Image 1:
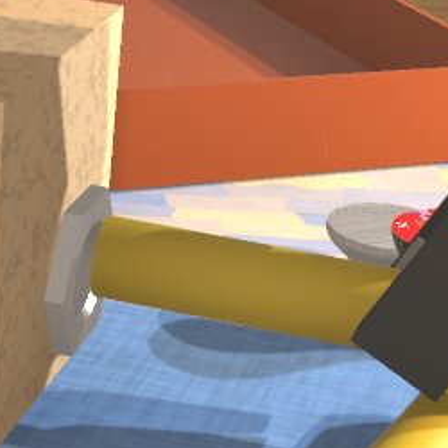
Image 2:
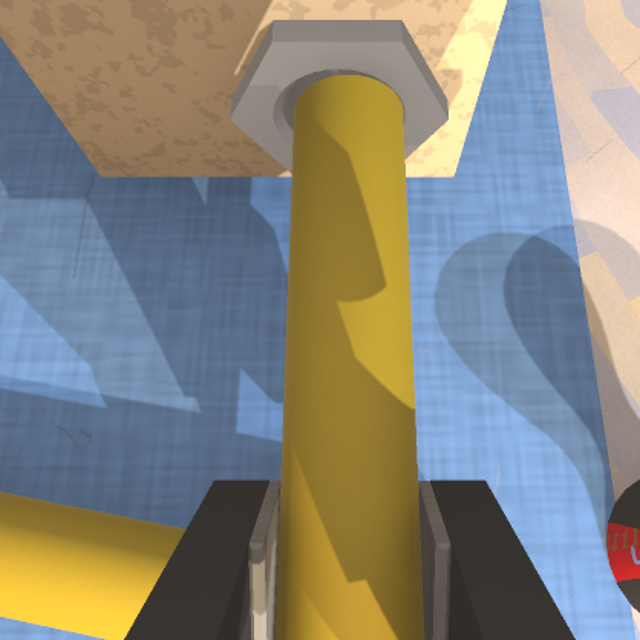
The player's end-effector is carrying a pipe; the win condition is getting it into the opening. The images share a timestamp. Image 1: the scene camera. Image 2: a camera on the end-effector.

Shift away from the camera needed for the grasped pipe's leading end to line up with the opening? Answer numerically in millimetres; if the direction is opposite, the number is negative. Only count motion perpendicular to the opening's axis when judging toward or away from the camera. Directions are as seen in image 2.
+4
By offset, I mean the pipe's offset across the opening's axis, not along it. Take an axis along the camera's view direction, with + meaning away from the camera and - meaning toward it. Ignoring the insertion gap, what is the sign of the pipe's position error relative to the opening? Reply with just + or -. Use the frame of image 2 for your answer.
-
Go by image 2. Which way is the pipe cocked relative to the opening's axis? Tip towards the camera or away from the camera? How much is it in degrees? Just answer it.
Towards, 0.1°
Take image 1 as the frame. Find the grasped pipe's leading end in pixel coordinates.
[103, 256]
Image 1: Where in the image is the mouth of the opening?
[90, 271]
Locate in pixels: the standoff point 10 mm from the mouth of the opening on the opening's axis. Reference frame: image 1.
[131, 279]
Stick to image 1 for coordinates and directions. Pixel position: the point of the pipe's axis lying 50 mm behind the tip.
[316, 296]
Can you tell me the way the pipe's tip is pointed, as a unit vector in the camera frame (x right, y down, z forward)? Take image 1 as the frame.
[-0.96, -0.18, 0.22]
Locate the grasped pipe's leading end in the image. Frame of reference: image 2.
[348, 116]
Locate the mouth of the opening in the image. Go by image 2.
[339, 119]
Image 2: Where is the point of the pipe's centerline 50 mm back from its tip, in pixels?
[349, 397]
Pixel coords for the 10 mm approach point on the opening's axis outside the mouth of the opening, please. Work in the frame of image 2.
[339, 166]
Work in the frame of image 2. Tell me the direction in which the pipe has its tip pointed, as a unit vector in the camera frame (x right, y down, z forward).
[0.00, -0.95, 0.32]
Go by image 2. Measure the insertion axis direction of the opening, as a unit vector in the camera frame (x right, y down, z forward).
[0.00, -0.95, 0.32]
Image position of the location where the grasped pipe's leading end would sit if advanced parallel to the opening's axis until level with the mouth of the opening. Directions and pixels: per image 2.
[348, 105]
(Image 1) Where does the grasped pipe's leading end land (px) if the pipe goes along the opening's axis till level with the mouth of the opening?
[93, 254]
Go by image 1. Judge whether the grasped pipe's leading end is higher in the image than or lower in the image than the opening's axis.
Higher
